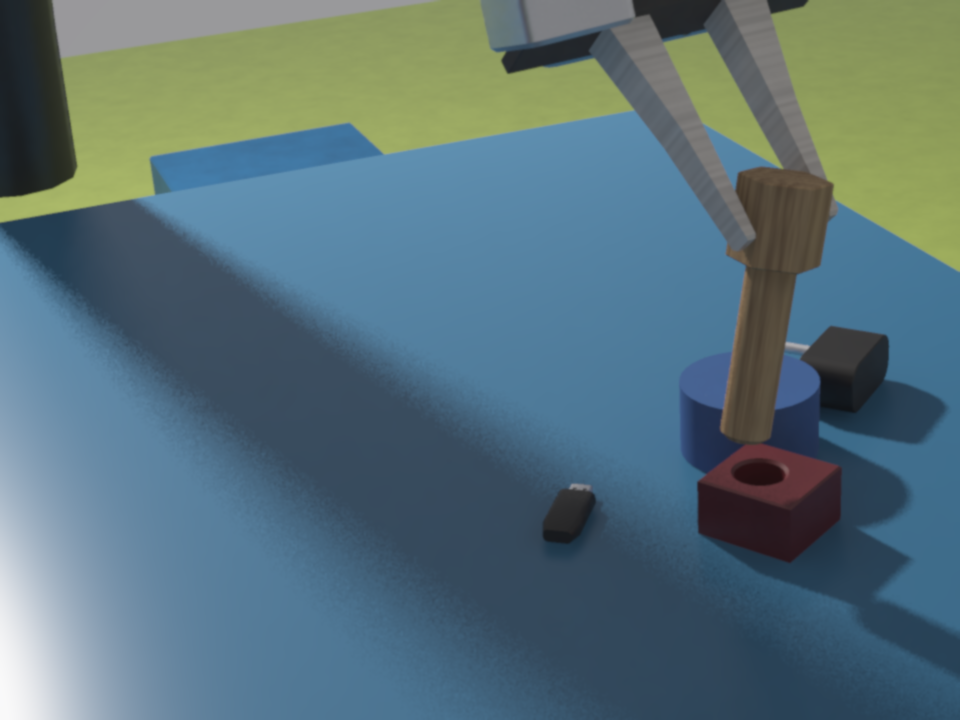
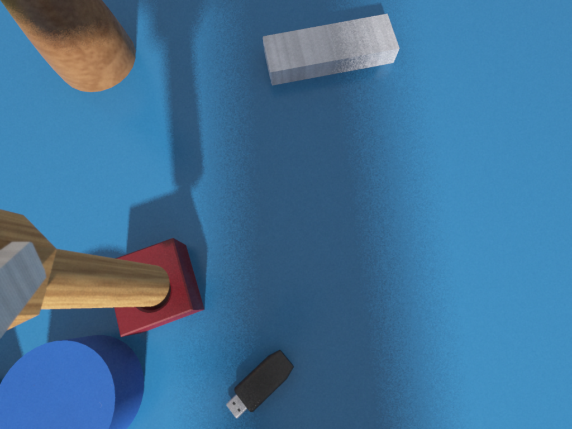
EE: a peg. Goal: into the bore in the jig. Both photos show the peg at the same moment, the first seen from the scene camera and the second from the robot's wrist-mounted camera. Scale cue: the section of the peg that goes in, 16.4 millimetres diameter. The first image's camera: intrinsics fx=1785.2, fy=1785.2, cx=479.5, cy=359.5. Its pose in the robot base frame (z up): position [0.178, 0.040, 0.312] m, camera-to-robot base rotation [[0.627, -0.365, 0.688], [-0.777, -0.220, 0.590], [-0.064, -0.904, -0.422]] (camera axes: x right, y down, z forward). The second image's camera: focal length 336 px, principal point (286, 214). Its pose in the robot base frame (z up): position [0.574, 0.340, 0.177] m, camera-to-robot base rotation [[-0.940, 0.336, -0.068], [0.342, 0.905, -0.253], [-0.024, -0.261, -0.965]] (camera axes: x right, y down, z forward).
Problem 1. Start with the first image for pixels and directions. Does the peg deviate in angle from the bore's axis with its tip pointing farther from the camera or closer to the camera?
Closer

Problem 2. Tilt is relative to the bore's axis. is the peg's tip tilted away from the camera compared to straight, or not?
no

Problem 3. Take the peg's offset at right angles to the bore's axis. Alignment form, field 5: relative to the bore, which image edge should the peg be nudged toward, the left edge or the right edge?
Right edge

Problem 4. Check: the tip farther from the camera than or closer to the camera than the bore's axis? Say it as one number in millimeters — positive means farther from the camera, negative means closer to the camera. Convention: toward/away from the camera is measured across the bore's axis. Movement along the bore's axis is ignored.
-5.9

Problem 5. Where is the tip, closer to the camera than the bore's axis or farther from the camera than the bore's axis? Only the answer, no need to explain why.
Closer
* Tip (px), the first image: (744, 437)
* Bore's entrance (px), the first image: (759, 471)
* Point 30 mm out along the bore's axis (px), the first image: (759, 391)
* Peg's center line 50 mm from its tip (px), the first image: (767, 292)
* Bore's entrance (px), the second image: (151, 290)
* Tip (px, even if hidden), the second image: (154, 285)
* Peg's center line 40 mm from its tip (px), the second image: (75, 280)
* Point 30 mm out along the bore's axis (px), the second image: (118, 287)
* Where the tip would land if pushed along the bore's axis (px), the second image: (168, 287)
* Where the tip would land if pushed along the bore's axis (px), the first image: (744, 480)
